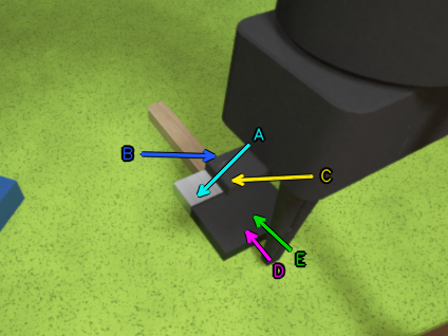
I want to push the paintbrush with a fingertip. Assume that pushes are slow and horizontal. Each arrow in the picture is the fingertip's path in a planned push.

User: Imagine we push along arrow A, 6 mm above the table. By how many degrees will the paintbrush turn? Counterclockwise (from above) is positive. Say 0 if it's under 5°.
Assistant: 13
